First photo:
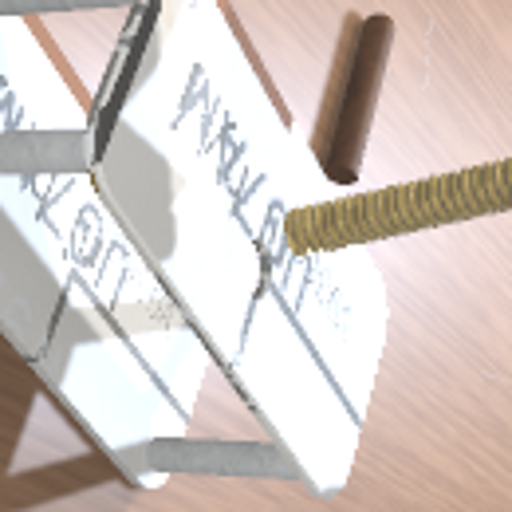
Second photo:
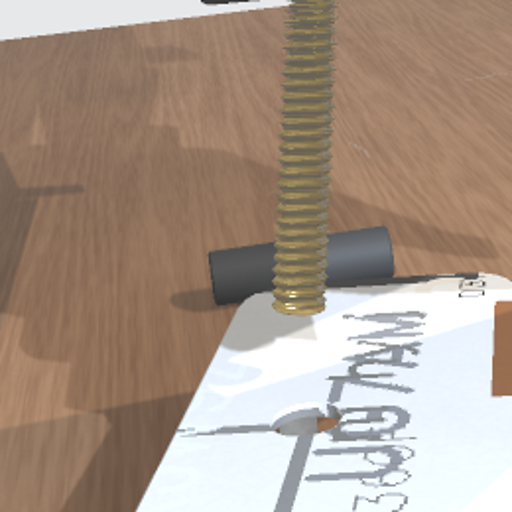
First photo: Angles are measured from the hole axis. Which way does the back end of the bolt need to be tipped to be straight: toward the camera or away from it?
The back end needs to be tipped away from the camera.
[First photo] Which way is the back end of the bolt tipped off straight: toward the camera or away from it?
The back end is tipped toward the camera.
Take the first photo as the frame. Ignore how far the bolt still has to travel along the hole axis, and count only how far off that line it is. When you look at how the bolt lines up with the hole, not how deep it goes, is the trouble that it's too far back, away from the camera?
No
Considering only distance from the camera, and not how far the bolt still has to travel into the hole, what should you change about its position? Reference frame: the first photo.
Move it farther from the camera
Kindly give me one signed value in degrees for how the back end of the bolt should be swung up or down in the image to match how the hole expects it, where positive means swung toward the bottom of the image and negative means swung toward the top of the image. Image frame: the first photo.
+11.1°
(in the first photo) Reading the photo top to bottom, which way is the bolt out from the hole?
Toward the top
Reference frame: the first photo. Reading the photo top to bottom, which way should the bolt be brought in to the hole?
Toward the bottom
